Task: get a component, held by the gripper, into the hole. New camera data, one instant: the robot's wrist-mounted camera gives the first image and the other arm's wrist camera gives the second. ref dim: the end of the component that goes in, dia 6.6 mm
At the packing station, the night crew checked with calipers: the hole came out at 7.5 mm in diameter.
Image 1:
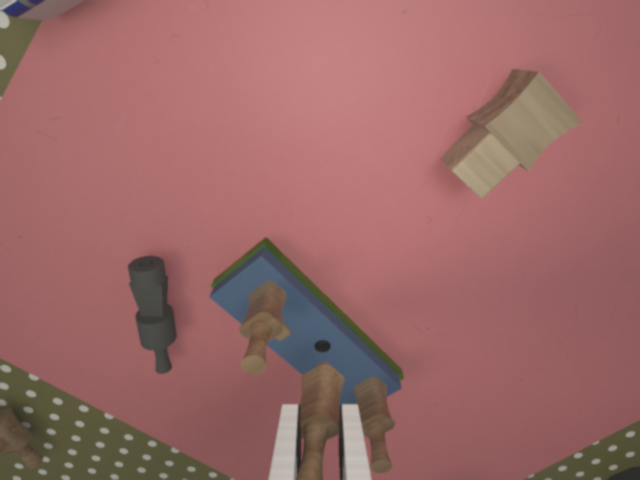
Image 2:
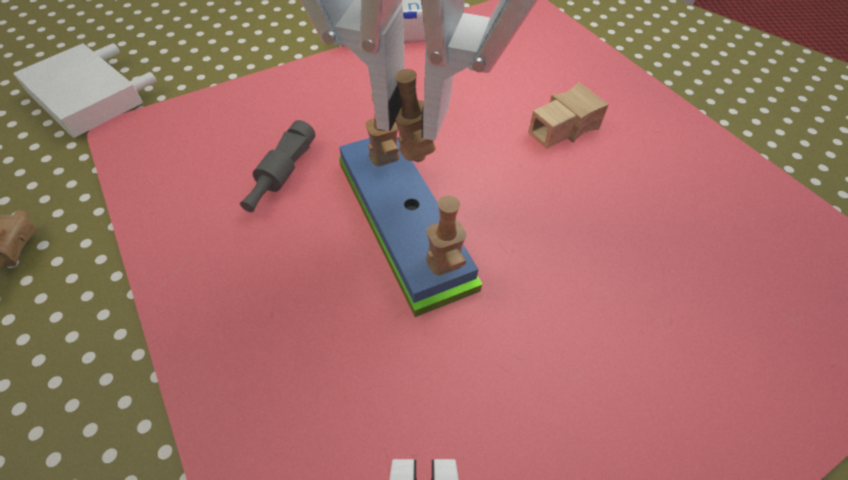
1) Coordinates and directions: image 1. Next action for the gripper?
Tilt the component's back end 7 degrees to the right and 3 degrees toward the viewer, pivoting on its leading end. Move the component 0.7 mm to the left and 9.7 mm away from the viewer. Then slide it straight in.
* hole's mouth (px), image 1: (322, 346)
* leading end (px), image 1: (324, 367)
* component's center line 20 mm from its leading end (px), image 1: (318, 411)
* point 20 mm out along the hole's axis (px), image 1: (322, 379)
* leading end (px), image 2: (418, 157)
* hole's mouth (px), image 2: (411, 204)
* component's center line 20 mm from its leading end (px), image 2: (413, 124)
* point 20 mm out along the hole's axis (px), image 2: (411, 176)
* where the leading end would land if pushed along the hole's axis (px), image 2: (418, 190)
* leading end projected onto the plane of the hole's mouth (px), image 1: (323, 329)
